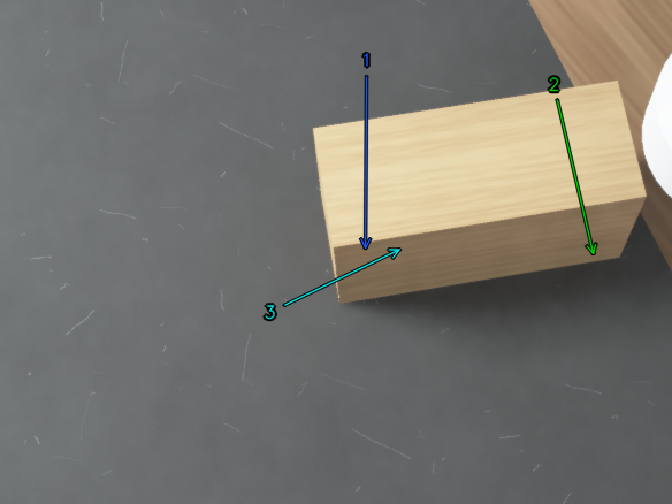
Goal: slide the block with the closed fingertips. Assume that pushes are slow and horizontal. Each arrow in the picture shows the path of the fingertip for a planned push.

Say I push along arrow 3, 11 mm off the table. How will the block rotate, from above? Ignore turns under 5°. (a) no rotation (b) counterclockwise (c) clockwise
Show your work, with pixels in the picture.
The push goes from [284, 305] to [399, 249].
In the picture, it goes mostly right.
The center of mass is at [473, 196]. Projected to the push's height, it's at [470, 217].
The push's line passes through the center of mass.
Pushing right, through the center of mass, slides it with almost no turn.
Answer: a
